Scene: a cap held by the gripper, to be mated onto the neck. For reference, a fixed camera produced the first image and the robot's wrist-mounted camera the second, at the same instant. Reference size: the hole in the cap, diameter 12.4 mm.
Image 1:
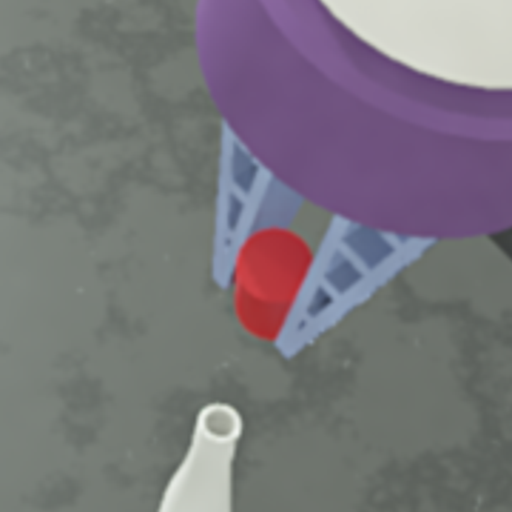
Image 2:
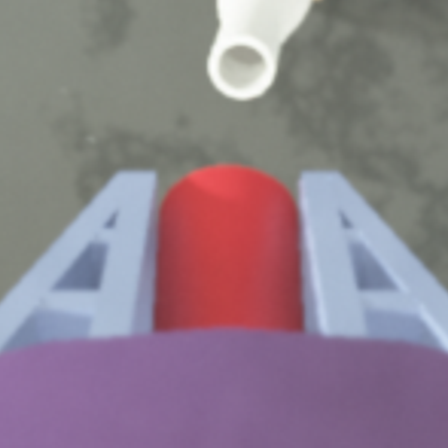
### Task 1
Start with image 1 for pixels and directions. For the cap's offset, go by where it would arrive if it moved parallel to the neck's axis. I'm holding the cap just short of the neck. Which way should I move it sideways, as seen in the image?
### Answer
Left.
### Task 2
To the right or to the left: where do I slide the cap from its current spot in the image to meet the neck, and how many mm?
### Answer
To the left, 4.5 mm
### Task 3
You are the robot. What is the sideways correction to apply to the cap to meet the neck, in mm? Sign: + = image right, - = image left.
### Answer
-4.5 mm
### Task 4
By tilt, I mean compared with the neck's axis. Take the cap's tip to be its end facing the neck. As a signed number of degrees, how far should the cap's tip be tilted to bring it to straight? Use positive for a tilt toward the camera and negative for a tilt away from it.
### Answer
+17.1°
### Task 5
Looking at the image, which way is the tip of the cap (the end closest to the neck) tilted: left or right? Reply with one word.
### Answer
right
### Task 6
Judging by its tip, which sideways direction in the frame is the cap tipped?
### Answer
Right
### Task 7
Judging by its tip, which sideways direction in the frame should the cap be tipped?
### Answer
Left
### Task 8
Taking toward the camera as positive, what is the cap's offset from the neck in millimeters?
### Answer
0.9 mm
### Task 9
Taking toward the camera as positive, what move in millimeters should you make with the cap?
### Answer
-0.9 mm
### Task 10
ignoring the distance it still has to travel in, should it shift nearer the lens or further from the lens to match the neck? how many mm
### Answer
further from the lens, 0.9 mm
